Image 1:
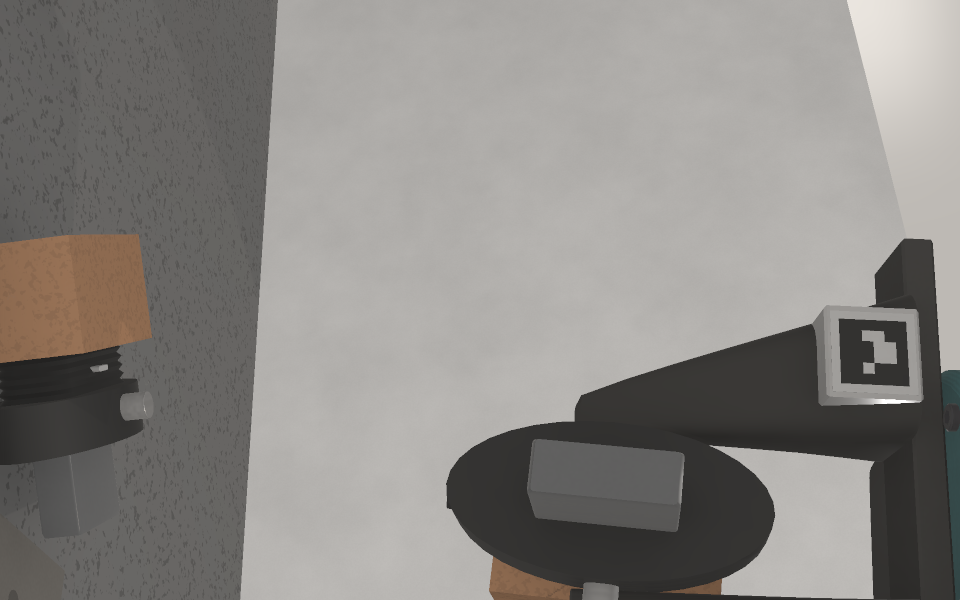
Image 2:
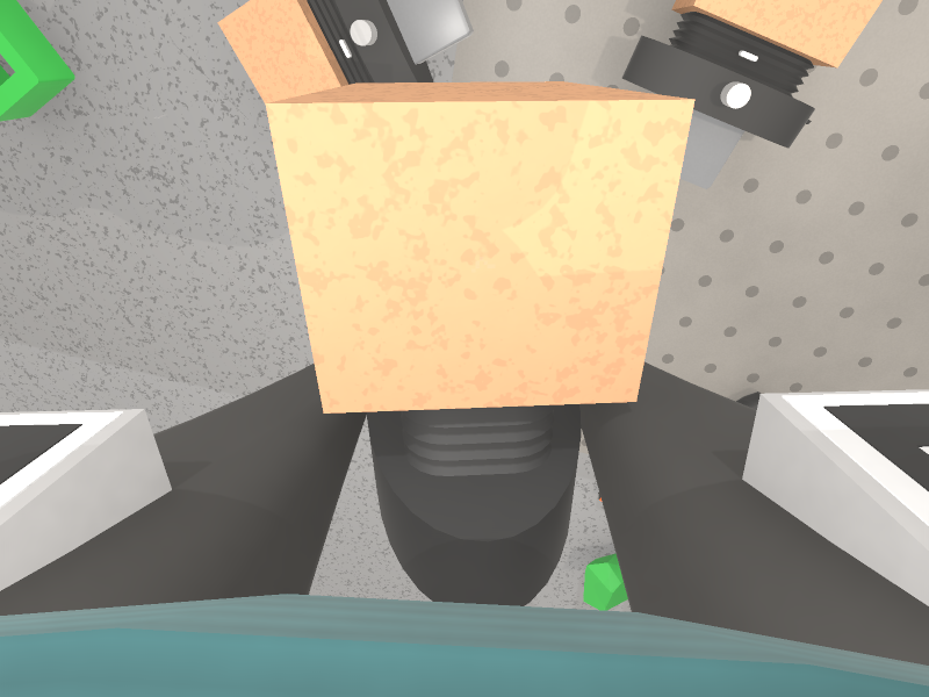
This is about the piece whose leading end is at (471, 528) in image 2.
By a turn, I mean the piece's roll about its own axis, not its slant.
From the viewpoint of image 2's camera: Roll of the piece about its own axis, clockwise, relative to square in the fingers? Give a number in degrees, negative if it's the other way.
-4
